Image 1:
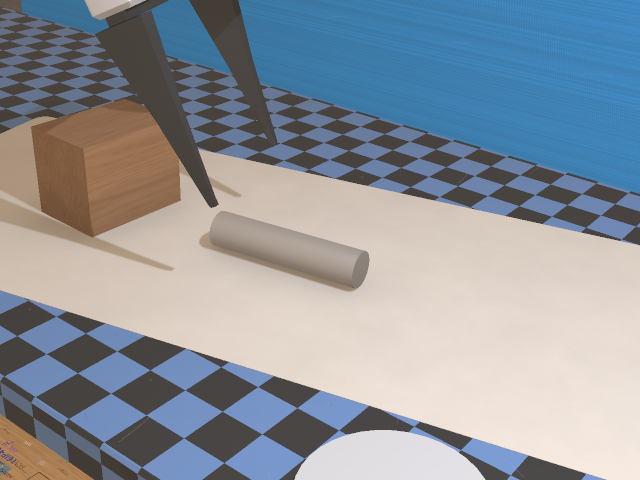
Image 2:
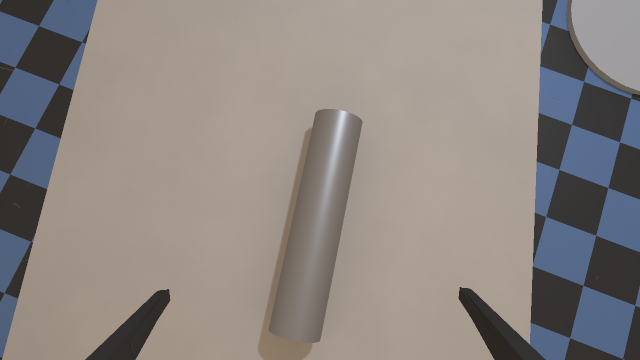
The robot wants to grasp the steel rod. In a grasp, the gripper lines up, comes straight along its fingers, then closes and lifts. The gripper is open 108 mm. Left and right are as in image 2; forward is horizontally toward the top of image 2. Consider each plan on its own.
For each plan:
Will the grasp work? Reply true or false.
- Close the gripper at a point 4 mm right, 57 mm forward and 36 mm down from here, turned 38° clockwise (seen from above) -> false
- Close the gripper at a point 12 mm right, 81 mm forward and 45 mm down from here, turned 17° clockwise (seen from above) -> false
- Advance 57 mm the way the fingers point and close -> true
